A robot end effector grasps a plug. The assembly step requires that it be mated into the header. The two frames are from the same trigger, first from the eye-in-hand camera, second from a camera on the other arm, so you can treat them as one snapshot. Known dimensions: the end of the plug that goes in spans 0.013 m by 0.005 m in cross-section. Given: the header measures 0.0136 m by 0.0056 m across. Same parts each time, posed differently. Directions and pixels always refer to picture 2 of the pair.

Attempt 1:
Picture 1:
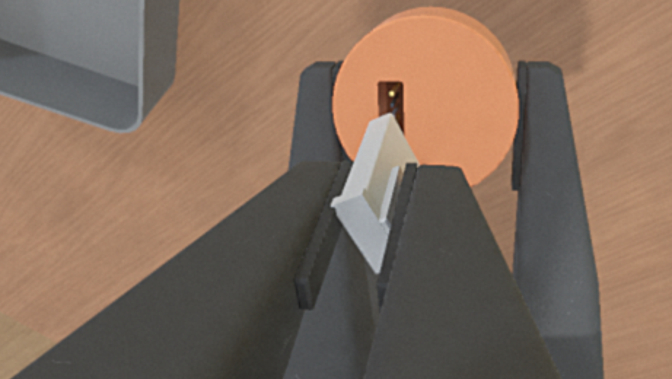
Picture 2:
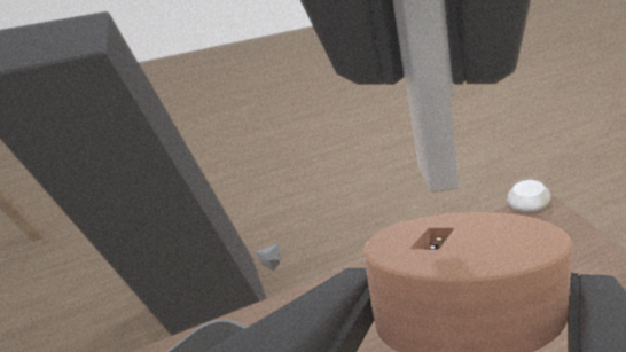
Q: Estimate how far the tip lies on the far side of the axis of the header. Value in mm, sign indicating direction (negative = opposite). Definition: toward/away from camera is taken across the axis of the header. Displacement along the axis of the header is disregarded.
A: -3.5

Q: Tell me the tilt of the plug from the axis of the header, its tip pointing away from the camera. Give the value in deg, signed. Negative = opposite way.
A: 10
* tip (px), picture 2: x=438, y=177
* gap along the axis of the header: 12.1 mm

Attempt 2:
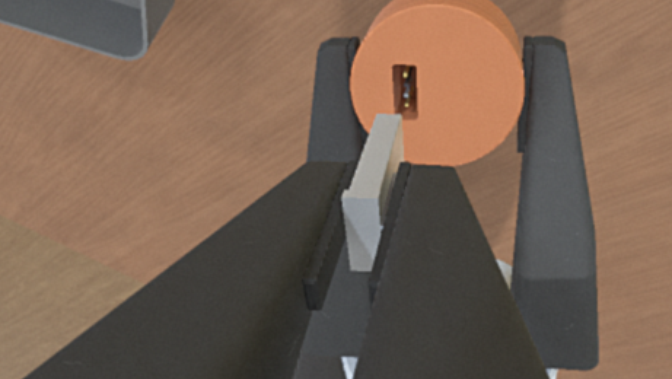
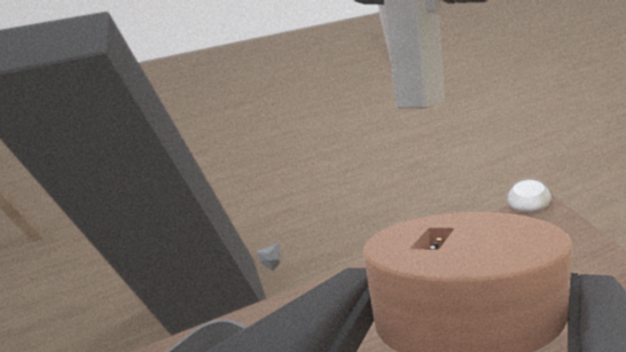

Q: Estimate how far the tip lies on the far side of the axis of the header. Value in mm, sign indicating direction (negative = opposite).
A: -0.2

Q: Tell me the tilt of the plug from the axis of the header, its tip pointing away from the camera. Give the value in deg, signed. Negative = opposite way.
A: 0
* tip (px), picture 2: x=422, y=105
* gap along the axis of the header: 23.6 mm

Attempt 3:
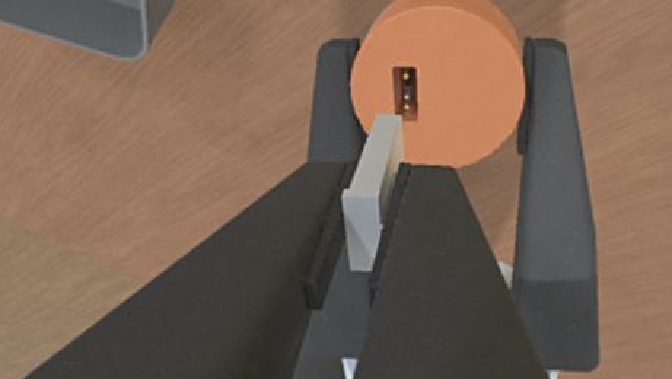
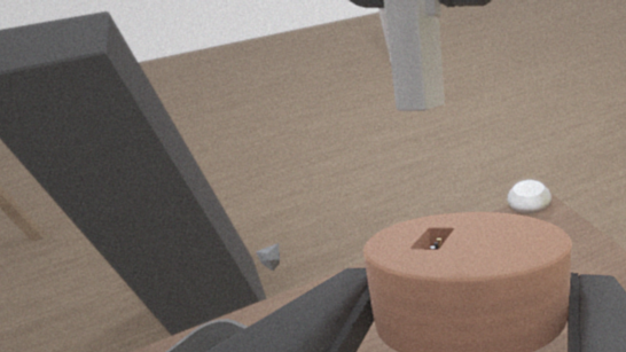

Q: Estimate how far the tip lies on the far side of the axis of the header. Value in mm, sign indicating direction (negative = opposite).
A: 0.0

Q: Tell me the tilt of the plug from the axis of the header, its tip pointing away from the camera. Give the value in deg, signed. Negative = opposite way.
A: 0
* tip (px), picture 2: x=422, y=108
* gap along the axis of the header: 23.2 mm
